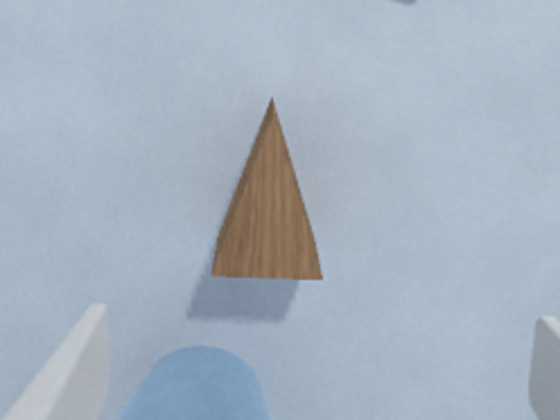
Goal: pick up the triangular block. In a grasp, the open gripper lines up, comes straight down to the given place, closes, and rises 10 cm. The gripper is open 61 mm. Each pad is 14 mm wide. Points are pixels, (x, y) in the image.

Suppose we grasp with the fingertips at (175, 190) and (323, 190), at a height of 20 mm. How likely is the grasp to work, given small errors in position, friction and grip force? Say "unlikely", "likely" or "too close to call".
likely
